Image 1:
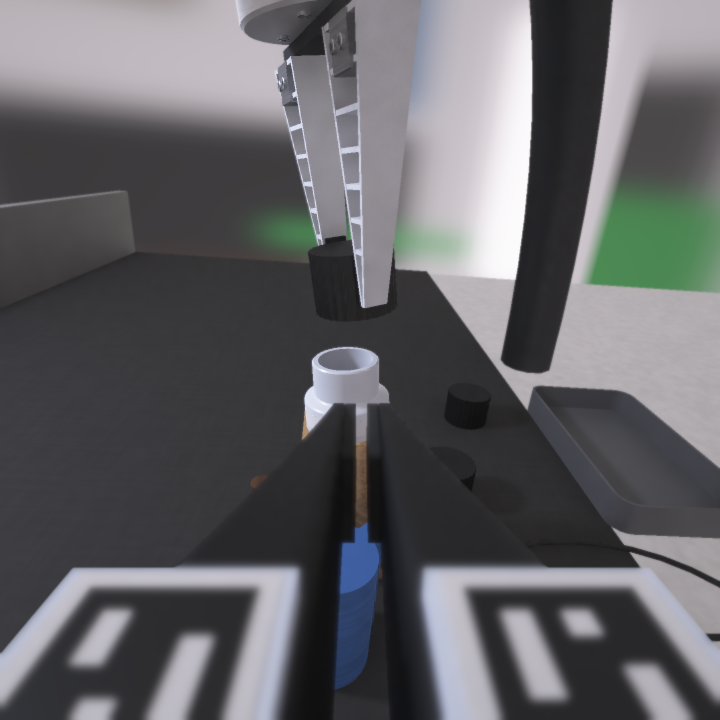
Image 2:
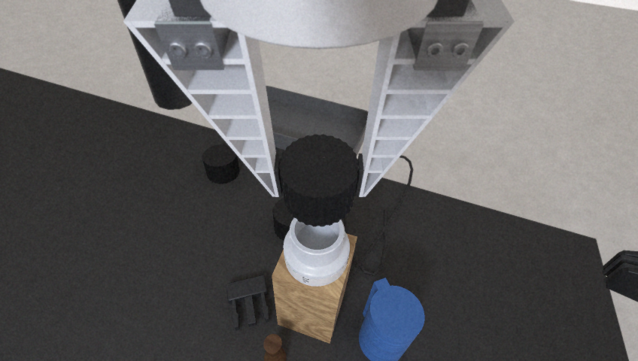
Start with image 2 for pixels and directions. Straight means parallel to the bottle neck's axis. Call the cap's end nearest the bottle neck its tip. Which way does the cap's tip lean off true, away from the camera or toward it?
Away
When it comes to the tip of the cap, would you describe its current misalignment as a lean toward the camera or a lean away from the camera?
Away
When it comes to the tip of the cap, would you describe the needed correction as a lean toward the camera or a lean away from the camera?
Toward
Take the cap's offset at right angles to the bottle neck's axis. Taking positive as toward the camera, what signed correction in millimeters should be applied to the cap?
+7.0 mm
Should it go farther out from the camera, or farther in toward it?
Farther in toward the camera, 7.0 mm.
